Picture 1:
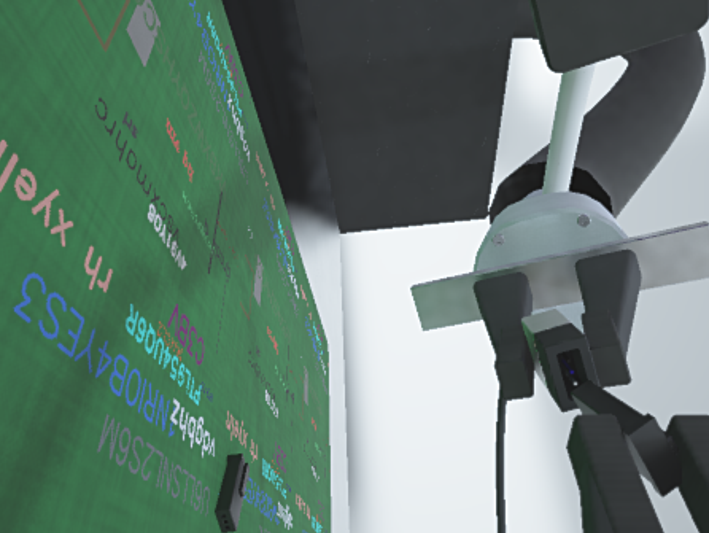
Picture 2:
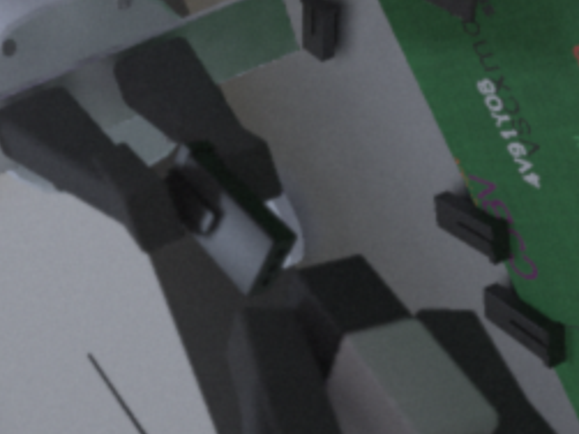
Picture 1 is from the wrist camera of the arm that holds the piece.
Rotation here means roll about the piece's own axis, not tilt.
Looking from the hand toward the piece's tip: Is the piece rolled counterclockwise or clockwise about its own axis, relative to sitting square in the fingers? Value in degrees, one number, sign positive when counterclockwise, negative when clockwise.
+30

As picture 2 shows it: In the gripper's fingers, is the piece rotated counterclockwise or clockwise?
clockwise

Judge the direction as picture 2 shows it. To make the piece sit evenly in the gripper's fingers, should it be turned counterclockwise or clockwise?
counterclockwise

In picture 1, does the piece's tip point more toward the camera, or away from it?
away

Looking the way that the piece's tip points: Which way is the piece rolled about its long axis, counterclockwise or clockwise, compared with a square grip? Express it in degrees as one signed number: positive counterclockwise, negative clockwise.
+30
